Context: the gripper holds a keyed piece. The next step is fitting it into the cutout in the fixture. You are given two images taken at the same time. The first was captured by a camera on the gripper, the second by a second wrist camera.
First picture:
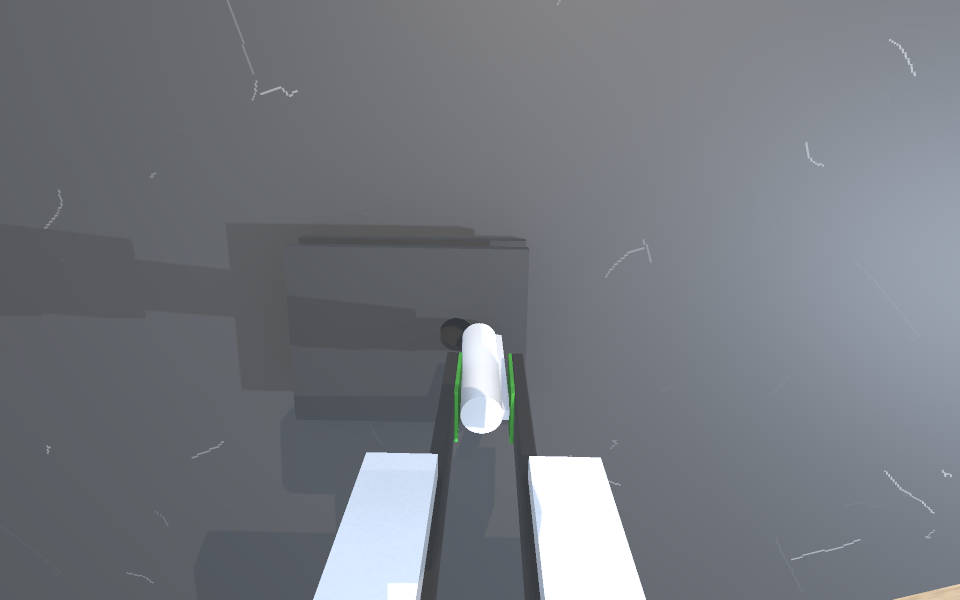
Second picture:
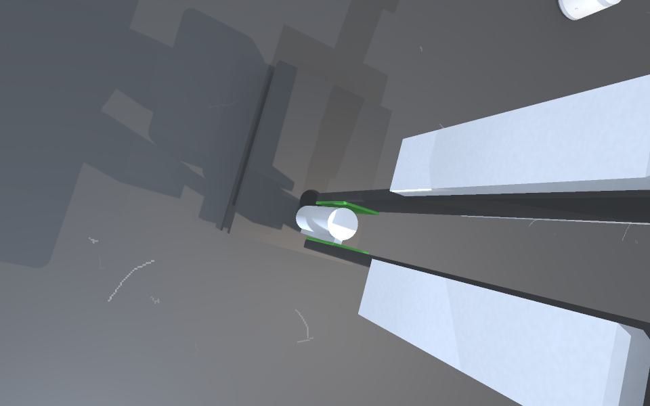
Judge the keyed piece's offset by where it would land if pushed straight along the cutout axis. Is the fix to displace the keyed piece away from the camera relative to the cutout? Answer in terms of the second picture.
Yes
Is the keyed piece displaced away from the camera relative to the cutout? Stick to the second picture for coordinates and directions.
No
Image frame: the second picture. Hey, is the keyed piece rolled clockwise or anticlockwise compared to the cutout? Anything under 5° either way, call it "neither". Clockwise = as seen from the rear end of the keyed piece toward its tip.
neither
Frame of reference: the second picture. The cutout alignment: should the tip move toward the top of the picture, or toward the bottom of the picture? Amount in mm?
7.3 mm up
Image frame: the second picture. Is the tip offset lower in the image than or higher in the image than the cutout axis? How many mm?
7.3 mm lower
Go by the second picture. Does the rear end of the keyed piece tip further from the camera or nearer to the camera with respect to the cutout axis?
Nearer
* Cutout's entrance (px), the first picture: (456, 334)
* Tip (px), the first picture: (479, 338)
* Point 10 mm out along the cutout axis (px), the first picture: (454, 344)
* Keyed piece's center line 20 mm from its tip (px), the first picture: (480, 367)
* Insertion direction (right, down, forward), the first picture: [0.02, -0.26, 0.97]
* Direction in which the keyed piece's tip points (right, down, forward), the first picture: [-0.02, -0.37, 0.93]
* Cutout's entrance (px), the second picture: (311, 202)
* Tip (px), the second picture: (307, 217)
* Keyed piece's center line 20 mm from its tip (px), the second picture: (320, 220)
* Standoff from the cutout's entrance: 2.2 mm
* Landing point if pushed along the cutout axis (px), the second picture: (306, 217)
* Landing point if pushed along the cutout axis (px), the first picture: (479, 336)
